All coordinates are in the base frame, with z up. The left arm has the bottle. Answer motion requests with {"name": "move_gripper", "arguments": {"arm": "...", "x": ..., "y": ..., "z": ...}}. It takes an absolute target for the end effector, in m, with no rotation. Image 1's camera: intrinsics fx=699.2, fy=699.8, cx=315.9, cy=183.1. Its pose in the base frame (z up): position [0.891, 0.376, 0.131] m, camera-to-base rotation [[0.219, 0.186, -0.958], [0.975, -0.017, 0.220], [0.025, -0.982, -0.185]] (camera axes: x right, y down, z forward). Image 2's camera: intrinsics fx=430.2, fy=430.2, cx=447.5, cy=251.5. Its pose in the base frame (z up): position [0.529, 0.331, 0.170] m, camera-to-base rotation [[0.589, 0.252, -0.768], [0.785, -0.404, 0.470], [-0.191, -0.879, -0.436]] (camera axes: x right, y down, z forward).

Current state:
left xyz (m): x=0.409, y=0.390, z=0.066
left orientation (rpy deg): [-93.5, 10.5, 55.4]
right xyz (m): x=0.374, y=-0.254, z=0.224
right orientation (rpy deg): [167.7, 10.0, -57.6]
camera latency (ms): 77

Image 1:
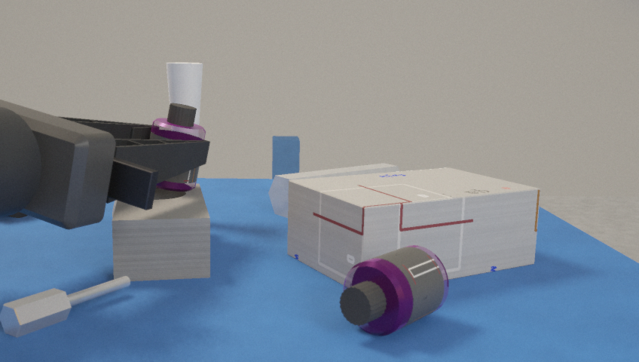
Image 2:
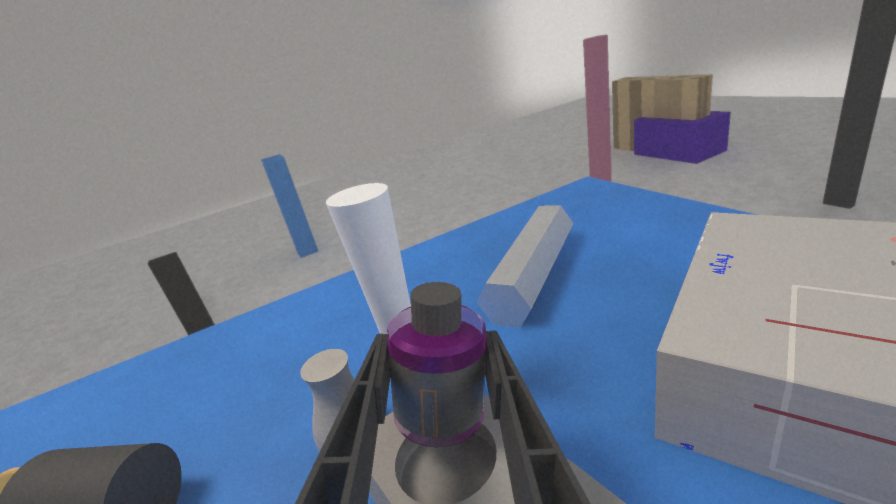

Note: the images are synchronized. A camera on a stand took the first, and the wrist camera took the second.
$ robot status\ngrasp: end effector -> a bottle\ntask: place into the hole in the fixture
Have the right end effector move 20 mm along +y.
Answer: {"name": "move_gripper", "arguments": {"arm": "right", "x": 0.374, "y": -0.234, "z": 0.224}}

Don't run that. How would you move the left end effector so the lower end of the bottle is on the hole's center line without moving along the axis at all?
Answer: {"name": "move_gripper", "arguments": {"arm": "left", "x": 0.423, "y": 0.382, "z": 0.066}}

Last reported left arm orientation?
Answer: [-93.5, 10.5, 55.4]
